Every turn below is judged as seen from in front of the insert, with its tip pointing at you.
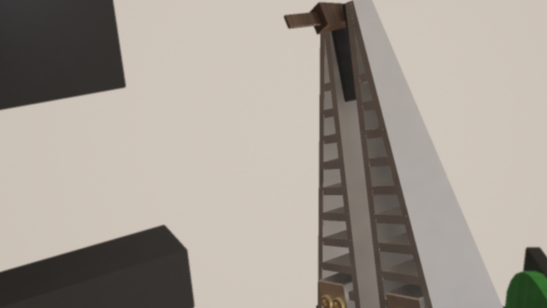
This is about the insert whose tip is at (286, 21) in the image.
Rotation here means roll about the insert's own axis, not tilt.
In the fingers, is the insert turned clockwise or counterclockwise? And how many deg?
Counterclockwise, 17°
